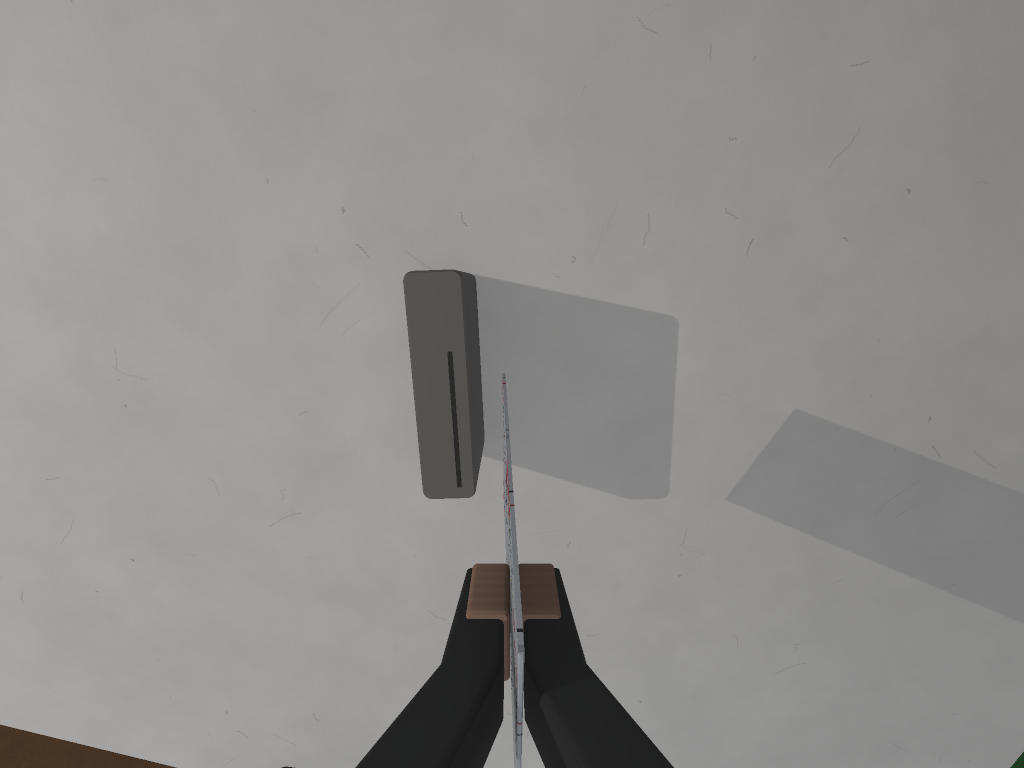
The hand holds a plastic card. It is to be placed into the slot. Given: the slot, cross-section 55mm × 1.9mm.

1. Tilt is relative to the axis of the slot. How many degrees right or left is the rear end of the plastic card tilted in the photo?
5.9° right.
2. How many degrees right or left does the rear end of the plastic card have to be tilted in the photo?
5.9° left.
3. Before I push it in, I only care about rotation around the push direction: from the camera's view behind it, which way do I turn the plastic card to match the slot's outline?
Counterclockwise
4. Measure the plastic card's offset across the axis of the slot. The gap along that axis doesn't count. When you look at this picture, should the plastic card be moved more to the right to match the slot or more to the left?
left
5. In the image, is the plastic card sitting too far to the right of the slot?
Yes
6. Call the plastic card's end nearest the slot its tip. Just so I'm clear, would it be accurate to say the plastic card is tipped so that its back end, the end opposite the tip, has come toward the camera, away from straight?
No
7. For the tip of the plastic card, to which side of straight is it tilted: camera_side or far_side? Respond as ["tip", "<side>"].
["tip", "camera_side"]
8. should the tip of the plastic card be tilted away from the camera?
yes
